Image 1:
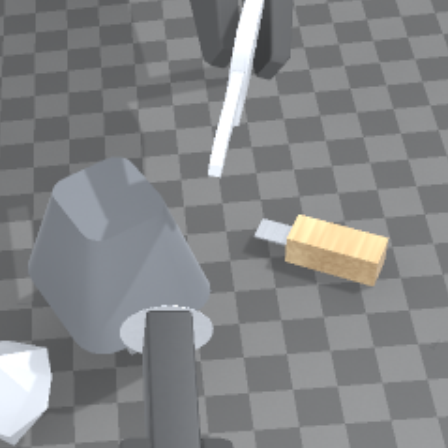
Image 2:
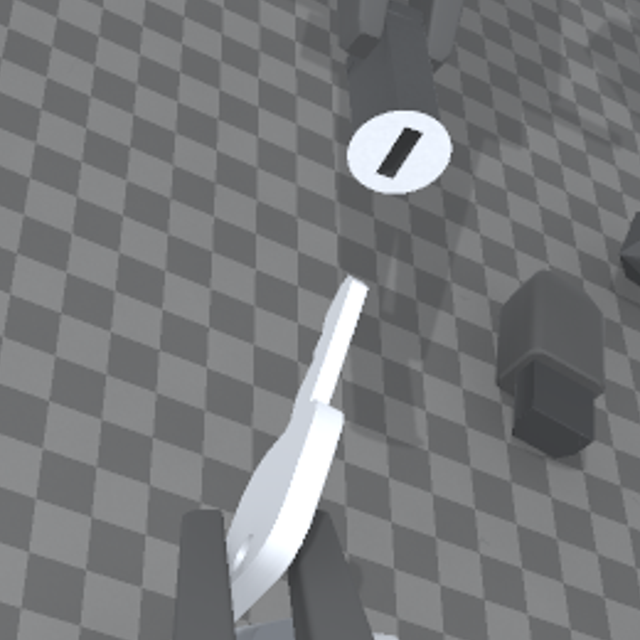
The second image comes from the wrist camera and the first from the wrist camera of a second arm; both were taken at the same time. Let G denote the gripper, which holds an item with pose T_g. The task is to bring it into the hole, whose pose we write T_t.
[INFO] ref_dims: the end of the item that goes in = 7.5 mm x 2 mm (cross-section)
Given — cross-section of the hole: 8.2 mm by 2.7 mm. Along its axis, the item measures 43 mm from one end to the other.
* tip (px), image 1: (214, 170)
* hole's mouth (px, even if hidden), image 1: (166, 332)
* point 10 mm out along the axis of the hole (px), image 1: (163, 275)
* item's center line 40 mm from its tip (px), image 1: (248, 37)
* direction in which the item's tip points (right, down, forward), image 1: [-0.24, 0.72, -0.66]
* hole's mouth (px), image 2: (399, 153)
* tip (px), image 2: (352, 284)
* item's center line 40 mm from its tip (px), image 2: (252, 567)
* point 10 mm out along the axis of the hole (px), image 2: (405, 200)
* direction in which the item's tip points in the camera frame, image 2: [0.34, -0.72, 0.61]
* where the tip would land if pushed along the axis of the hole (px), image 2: (338, 129)
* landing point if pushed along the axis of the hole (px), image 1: (228, 331)
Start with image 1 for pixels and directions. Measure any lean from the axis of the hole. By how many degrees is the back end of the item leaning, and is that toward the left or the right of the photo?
12°, toward the right.
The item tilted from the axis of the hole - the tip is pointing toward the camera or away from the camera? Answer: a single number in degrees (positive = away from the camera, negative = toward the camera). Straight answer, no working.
-12
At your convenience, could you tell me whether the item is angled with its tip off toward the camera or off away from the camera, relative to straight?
Toward
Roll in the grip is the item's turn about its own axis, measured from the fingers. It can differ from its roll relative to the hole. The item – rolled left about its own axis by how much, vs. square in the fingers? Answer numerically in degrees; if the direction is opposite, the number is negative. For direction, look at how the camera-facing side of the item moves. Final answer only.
19
